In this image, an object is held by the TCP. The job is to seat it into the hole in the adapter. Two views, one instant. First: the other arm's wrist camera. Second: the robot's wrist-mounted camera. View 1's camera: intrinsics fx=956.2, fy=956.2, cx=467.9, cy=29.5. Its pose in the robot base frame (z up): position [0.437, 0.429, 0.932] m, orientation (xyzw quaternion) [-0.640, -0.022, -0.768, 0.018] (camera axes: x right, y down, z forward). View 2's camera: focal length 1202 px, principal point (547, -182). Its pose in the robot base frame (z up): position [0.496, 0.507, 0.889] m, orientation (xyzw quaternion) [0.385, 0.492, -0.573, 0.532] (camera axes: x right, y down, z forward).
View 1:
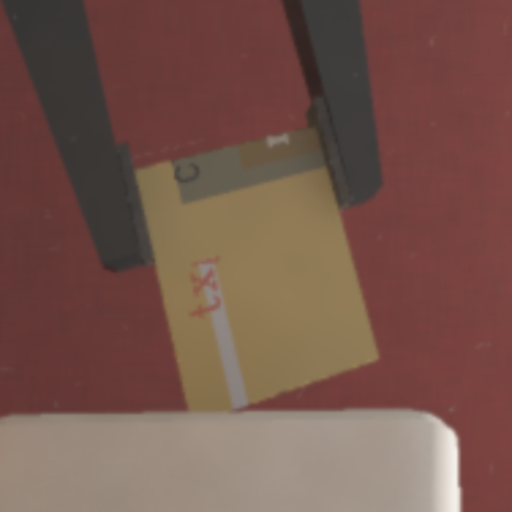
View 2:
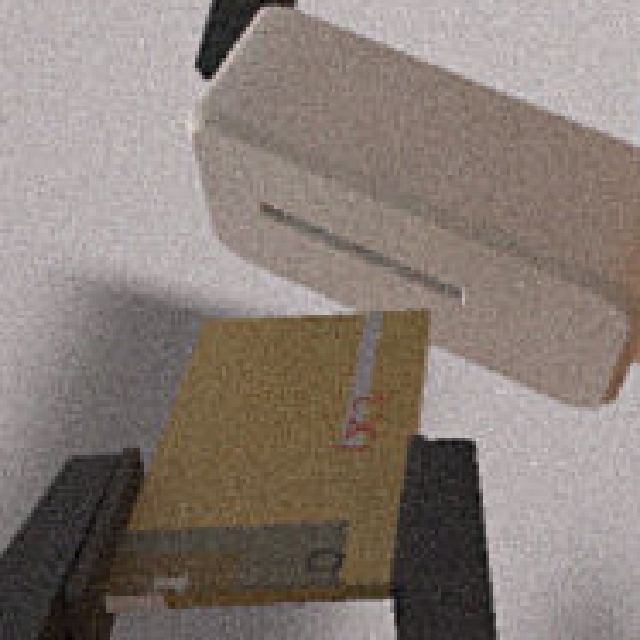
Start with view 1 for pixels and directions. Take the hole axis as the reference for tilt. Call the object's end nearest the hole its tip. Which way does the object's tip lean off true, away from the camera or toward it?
Away
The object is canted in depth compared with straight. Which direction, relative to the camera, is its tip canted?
Away from the camera
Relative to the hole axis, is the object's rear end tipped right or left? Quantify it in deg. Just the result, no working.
Left, 22°
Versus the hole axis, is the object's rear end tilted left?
Yes
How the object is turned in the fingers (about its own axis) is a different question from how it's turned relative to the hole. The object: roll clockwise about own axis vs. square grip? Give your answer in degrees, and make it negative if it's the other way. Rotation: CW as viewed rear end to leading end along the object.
0
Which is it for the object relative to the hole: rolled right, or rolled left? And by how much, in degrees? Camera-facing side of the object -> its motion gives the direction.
Right, 14°
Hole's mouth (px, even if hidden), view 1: (278, 459)
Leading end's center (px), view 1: (288, 390)
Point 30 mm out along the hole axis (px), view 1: (304, 240)
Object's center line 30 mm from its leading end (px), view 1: (230, 162)
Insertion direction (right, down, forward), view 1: [0.01, 0.73, -0.69]
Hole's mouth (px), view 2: (358, 251)
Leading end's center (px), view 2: (319, 321)
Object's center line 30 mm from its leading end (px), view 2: (255, 575)
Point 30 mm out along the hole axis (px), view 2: (209, 534)
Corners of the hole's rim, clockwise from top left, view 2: (260, 203), (460, 291), (459, 301), (262, 214)
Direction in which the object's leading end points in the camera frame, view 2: [-0.01, -0.30, 0.95]
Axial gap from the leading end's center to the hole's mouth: 8.5 mm
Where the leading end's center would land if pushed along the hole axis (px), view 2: (357, 251)
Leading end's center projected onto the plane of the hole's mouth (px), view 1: (279, 459)
